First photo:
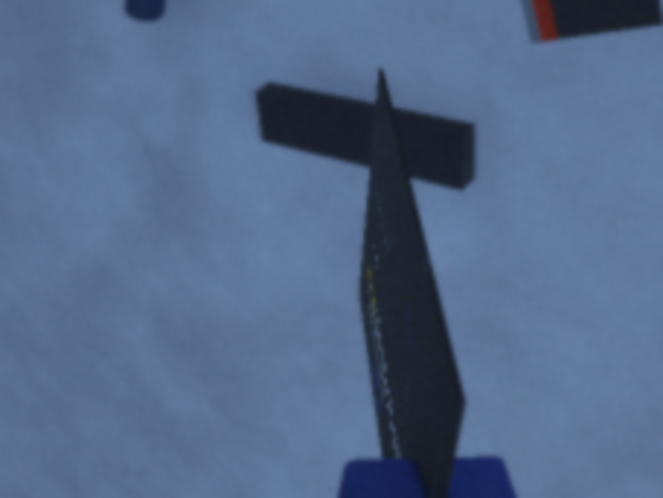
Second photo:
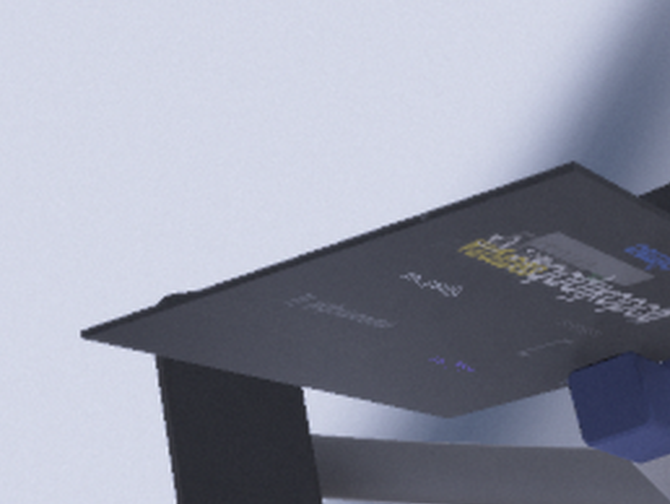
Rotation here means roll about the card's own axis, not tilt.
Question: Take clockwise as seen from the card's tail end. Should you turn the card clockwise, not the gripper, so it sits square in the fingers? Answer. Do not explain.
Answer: yes
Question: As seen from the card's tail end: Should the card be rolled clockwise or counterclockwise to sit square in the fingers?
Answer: clockwise
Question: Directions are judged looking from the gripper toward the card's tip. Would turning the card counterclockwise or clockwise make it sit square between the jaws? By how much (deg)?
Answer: 4 degrees clockwise
